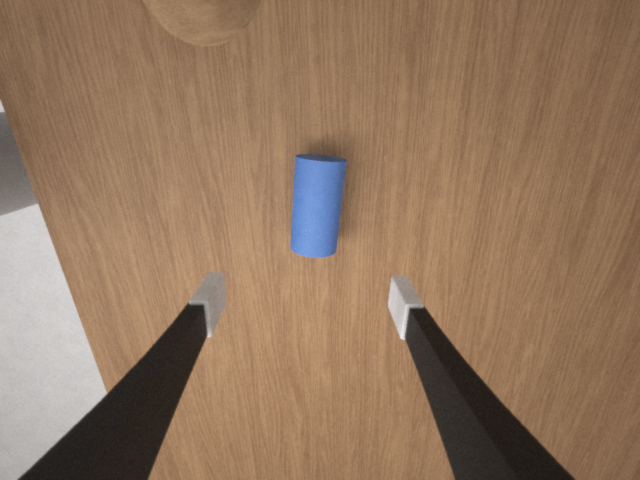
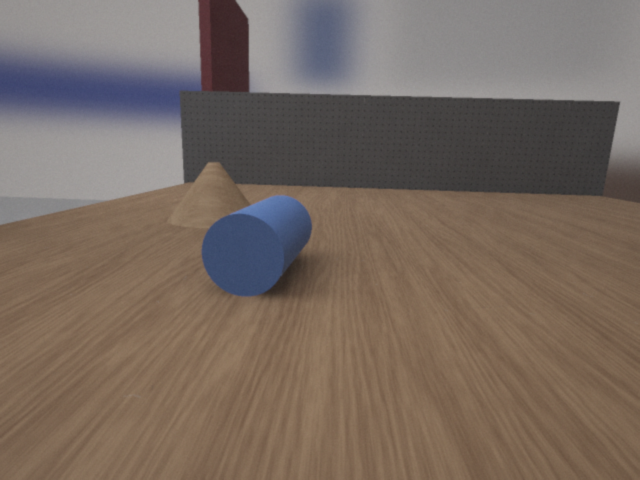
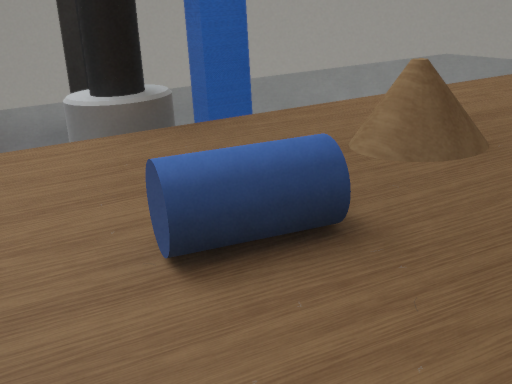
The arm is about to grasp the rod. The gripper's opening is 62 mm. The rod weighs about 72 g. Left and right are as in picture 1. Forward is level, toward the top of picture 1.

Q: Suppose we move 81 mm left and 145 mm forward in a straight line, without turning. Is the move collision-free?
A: Yes.
